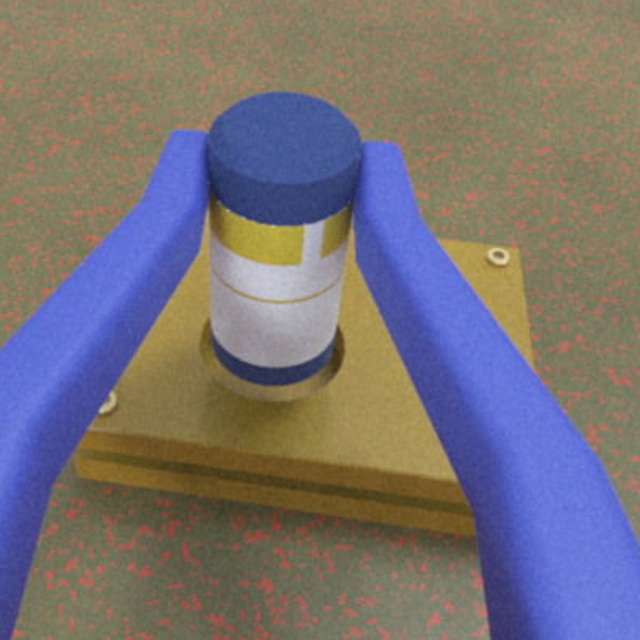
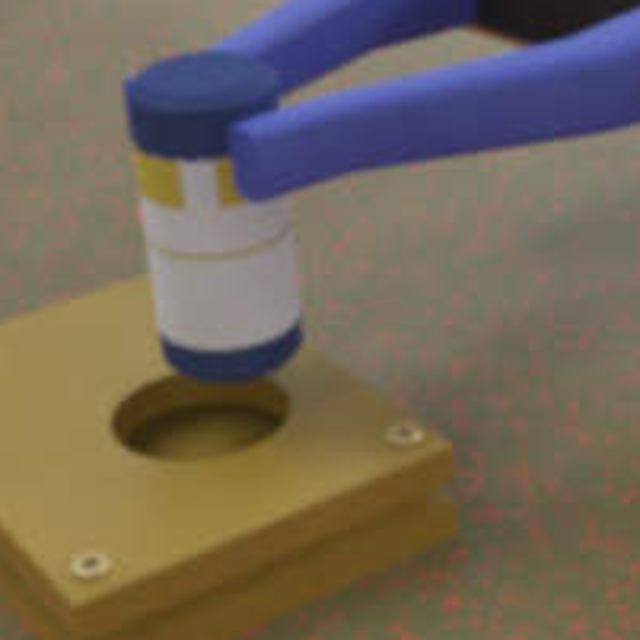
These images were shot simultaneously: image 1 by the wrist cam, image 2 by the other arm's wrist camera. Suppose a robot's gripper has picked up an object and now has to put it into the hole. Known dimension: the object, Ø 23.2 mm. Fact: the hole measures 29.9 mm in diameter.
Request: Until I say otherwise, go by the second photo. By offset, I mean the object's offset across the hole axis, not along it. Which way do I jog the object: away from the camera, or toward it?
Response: toward
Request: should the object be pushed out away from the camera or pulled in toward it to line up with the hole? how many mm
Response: pulled in toward the camera, 3.8 mm
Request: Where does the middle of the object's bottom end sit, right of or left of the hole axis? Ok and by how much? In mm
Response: 6.6 mm right
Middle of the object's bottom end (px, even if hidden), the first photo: x=271, y=344
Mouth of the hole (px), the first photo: x=272, y=342
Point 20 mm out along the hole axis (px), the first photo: x=277, y=272
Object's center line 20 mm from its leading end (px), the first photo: x=276, y=269
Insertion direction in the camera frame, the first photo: [-0.04, 0.74, 0.68]
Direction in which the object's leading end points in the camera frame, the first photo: [-0.04, 0.74, 0.68]
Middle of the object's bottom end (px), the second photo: x=233, y=355
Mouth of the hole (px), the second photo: x=200, y=412
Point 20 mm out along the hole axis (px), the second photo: x=186, y=306
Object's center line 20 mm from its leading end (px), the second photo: x=220, y=246
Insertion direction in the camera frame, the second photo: [0.06, 0.89, 0.46]
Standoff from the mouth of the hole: 8.0 mm
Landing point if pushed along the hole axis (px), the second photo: x=238, y=396
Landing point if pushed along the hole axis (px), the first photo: x=270, y=371
